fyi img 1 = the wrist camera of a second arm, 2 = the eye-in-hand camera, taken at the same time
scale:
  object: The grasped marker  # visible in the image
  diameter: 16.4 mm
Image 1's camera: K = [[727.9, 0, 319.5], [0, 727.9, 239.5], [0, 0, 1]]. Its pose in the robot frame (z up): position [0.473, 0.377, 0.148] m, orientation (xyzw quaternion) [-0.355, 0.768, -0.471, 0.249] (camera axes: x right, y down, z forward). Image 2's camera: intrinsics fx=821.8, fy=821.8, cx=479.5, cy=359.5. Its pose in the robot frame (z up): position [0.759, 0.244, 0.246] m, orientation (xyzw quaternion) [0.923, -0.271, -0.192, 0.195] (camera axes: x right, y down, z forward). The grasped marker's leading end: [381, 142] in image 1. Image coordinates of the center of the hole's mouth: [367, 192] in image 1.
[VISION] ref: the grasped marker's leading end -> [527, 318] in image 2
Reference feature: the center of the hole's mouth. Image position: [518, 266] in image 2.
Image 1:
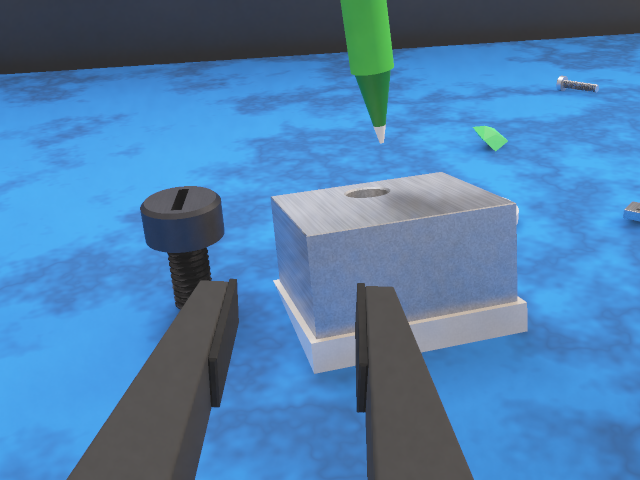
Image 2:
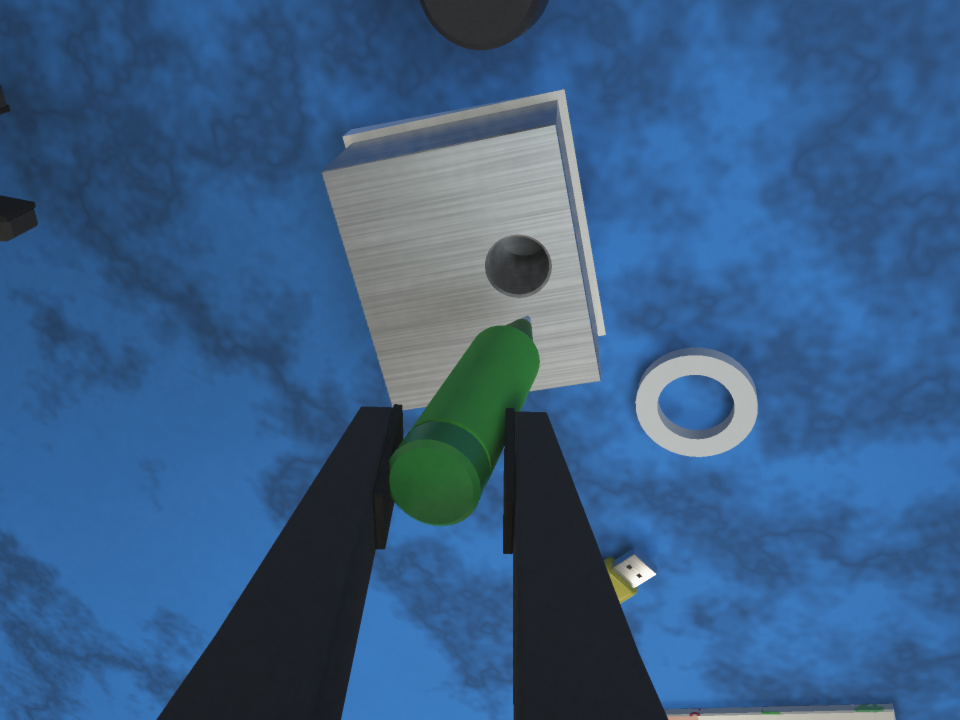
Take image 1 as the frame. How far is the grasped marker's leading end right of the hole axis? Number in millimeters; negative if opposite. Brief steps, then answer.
Leading end at [381, 142], hole at [367, 192]
Gap along the axis ≈ 18.5 mm
Pushed straight in, it lands at [384, 188]
Its miss has a component of 17.7 px right
Scale that way ≈ 2.52 px/mm
Offset = 17.7 / 2.52 = 7.0 mm
=> 7.0

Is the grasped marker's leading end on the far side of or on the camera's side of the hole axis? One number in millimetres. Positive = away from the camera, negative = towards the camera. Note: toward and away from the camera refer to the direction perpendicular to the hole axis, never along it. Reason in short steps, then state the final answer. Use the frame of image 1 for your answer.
Image 1: leading end at [381, 142], hole at [367, 192]
Image 2: leading end at [527, 318], hole at [518, 266]
Let g be the gap along the axis, d the offset away from image 1's camera, and s the offset to the right in image 1
s ≈ 7.0 mm
In image 1 it looks 18.9 mm out along the axis: 0.97 g + 0.23 d = 18.9
In image 2 it looks 4.4 mm across the axis (right is positive): 1.0 d + 0.03 s = 4.4
Solving: g = 18.5 mm, d = 4.2 mm
=> 4.2

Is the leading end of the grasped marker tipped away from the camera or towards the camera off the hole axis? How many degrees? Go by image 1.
9° away

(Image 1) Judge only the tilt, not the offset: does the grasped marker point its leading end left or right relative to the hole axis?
Right
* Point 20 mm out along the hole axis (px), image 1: [363, 141]
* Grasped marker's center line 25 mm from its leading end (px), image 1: [373, 79]
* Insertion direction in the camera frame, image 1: [0.09, 0.95, 0.29]
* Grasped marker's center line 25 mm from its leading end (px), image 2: [507, 353]
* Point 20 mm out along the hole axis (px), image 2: [514, 293]
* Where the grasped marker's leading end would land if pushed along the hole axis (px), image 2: [530, 292]
